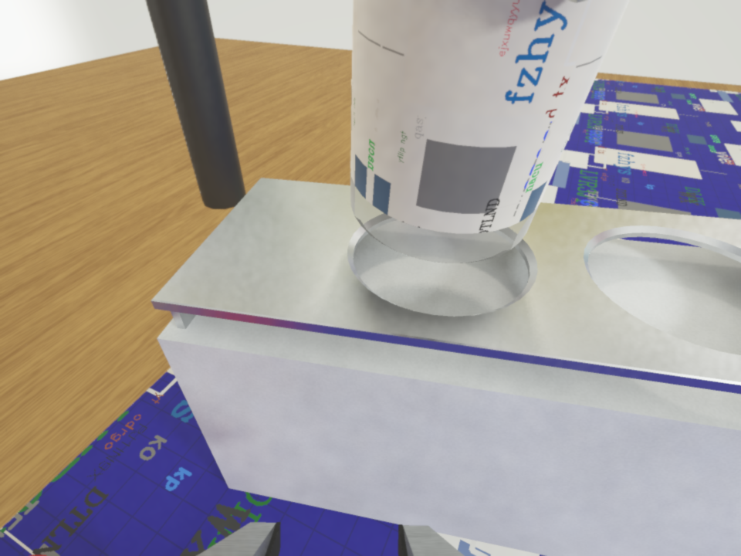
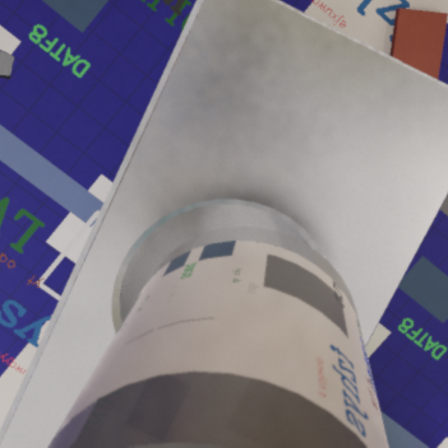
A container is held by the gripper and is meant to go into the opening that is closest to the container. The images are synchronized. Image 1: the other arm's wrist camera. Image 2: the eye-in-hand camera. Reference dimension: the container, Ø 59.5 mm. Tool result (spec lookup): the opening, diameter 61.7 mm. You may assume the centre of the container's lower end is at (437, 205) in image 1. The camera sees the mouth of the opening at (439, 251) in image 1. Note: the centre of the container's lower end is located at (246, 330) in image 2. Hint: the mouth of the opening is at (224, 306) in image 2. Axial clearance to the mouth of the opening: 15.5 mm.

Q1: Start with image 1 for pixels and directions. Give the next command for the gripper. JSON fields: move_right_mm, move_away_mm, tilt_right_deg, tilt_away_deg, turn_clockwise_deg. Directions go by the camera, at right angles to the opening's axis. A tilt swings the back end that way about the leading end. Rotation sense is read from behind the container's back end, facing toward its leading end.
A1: {"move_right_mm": 2.8, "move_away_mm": -4.5, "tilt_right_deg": -4, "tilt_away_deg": 8, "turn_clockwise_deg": 0}
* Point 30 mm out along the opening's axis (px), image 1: (451, 170)
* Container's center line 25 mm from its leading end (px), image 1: (452, 135)
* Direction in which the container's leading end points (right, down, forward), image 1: [-0.03, 0.67, 0.74]
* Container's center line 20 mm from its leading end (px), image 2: (240, 370)
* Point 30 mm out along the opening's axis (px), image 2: (229, 361)
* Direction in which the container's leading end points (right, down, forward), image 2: [0.08, -0.17, 0.98]
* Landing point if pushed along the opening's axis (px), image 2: (242, 304)
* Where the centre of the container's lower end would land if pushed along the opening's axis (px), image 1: (432, 243)
